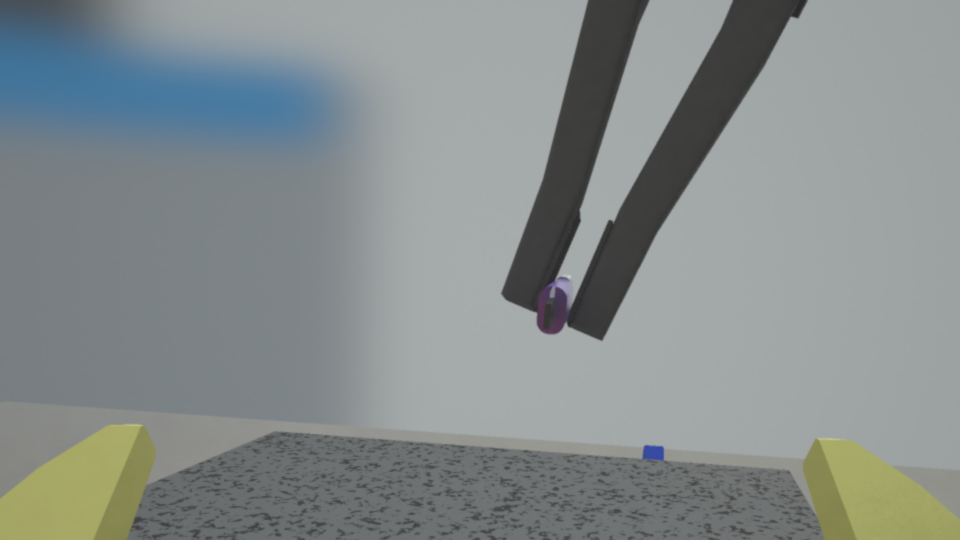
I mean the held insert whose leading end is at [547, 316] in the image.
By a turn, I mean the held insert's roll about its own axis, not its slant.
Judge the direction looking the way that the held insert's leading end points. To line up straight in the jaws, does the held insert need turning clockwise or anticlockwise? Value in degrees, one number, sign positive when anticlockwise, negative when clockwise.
16
